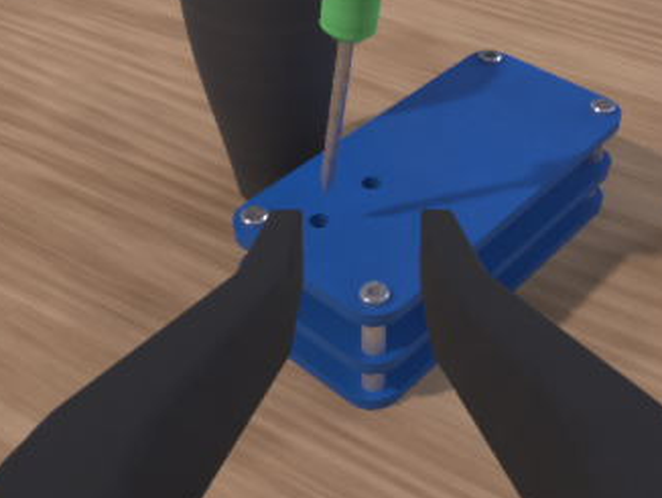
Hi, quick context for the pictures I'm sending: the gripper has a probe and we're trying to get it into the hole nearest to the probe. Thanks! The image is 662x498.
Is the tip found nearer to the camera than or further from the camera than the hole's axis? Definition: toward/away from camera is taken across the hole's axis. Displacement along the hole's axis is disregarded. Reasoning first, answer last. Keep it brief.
Tip at (325, 194), hole at (318, 220)
Gap along the axis ≈ 8.5 mm
Pushed straight in, it lands at (326, 225)
Its miss has a component of 5.0 px nearer to the camera
Scale that way ≈ 3.16 px/mm
Offset = 5.0 / 3.16 = 1.6 mm
Answer: nearer
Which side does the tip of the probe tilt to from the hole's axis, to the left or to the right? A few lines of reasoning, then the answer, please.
Tip at (325, 194)
30 mm back along its center line: (342, 70)
If it were straight, that would be at (322, 69)
The difference has a component of 20.4 px to the right
At about 5.44 px/mm, that's 20.4 / 5.44 = 3.7 mm
Its back end leans asin(3.7 / 30) = 7° that way, so its tip points to the left
Answer: left
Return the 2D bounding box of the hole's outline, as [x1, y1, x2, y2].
[308, 213, 329, 227]
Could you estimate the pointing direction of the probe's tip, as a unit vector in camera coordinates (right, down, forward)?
[-0.13, 0.74, 0.66]
